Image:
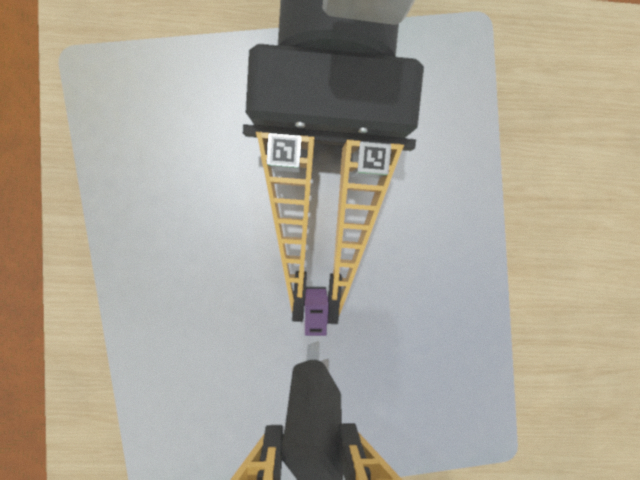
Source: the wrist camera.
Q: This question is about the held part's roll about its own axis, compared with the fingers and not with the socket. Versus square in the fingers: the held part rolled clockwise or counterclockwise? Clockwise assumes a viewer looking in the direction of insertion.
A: Counterclockwise
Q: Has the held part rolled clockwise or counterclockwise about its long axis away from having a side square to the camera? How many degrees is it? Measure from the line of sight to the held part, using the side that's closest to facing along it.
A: Counterclockwise, 26°
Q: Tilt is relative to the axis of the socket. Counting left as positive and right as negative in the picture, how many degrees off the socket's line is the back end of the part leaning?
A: 3°
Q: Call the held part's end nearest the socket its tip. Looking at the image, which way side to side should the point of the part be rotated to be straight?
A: Left
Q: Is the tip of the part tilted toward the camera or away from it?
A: toward
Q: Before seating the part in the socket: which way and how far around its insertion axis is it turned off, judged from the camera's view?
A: counterclockwise 26°
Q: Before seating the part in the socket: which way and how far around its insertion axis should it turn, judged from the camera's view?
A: clockwise 26°
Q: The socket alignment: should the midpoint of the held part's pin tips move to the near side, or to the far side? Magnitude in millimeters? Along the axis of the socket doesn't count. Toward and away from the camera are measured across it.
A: Near side, 4 mm
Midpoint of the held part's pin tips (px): [318, 351]
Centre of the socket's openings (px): [316, 321]
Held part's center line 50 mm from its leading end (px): [314, 444]
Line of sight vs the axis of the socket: 33°
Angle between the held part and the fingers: 25°
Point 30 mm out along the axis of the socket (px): [316, 354]
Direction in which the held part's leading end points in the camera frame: [0.03, -0.43, 0.90]
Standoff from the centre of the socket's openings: 22 mm
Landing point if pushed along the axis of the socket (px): [318, 327]
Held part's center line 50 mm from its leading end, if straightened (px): [321, 434]
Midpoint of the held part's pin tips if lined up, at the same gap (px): [316, 344]
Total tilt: 7°
